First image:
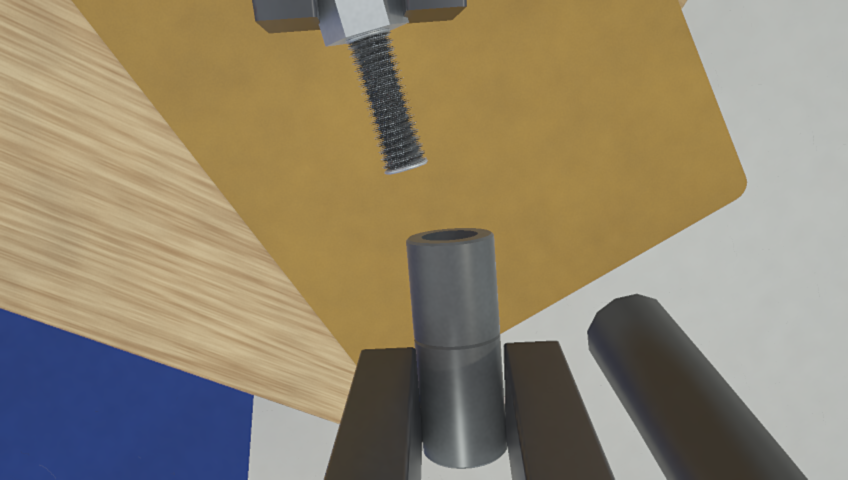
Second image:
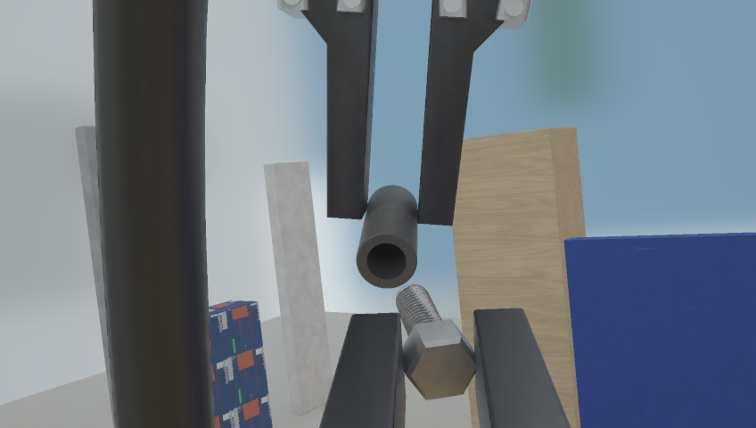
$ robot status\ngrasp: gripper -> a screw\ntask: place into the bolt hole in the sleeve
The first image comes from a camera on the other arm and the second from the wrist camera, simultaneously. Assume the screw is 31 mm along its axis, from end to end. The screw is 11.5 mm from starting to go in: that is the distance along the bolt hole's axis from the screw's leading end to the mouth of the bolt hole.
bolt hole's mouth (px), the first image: [449, 235]
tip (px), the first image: [406, 168]
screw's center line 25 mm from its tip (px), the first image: [364, 23]
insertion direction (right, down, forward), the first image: [0.08, 0.98, 0.17]
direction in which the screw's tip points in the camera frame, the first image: [0.28, 0.94, 0.19]
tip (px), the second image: [412, 298]
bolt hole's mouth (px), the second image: [386, 261]
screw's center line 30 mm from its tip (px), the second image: [442, 368]
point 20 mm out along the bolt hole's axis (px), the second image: [382, 299]
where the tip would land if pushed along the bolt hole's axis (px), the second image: [412, 277]
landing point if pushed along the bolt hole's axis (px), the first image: [412, 234]

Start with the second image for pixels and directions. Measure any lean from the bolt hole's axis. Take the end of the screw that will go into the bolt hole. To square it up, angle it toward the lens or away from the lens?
Toward the lens

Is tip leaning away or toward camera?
away

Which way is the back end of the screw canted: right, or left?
It's canted right.

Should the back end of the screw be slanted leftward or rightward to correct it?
It should be slanted leftward.

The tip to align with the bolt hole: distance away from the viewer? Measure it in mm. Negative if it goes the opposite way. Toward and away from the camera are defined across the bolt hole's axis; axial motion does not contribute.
-4

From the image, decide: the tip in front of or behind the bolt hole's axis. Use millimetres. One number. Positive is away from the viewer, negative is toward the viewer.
+4
